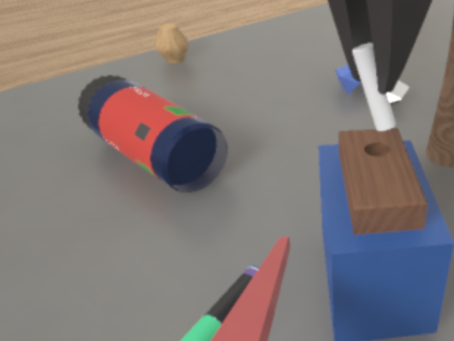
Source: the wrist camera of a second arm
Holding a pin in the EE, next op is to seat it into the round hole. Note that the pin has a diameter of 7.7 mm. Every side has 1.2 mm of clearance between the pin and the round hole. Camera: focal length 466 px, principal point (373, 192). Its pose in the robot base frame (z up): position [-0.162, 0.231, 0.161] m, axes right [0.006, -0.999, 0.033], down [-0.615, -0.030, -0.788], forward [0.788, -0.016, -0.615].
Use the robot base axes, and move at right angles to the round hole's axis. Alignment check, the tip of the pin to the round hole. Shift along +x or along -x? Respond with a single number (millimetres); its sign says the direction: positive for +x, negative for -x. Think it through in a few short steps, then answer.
Move right ≈ -3.2 mm, along [-0.04, -1.00, 0.00]
Move to the far side ≈ -3.3 mm, along [1.00, -0.04, 0.00]
x: -3.2 × -0.04 + -3.3 × 1.0 = -3.2 mm
Answer: -3.2
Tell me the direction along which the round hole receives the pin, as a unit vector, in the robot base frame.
[0.00, 0.00, -1.00]
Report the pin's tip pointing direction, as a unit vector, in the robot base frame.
[-0.16, -0.32, -0.94]
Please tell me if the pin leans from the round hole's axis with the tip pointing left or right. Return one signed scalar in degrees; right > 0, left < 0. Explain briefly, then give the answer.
Tip at (386, 127)
30 mm back along its center line: (363, 50)
If it were straight, that would be at (390, 51)
The difference has a component of 27.6 px left
At about 2.86 px/mm, that's 27.6 / 2.86 = 9.7 mm
Its rear end leans asin(9.7 / 30) = 19° that way, so its tip points right
Answer: +19
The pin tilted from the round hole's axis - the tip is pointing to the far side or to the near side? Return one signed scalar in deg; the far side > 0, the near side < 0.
-9
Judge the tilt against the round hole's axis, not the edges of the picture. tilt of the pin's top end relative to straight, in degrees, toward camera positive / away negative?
-9°
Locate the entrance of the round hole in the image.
(377, 149)
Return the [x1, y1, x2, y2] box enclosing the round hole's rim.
[364, 142, 389, 156]
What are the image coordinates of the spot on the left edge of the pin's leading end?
(377, 129)
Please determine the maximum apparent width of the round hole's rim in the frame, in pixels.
26
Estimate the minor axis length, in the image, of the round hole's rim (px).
14
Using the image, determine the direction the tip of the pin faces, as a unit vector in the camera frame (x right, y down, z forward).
[0.28, 0.85, 0.45]
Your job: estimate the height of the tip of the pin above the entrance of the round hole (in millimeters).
8.1
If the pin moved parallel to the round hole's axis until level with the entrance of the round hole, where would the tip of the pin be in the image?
(385, 145)
